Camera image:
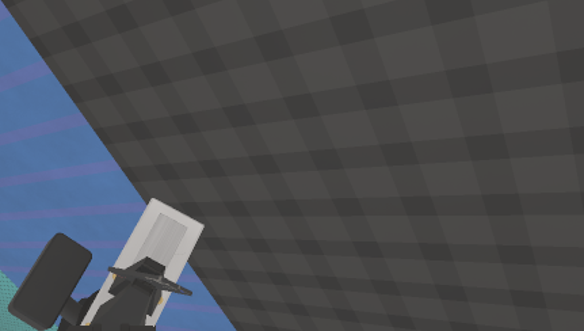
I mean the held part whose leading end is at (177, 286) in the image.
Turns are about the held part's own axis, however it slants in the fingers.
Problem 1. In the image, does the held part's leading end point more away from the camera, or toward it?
Toward
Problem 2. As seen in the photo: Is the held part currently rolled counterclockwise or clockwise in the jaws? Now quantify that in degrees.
Counterclockwise, 16°
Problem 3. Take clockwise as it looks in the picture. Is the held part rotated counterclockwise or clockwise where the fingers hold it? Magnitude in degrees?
Counterclockwise, 16°
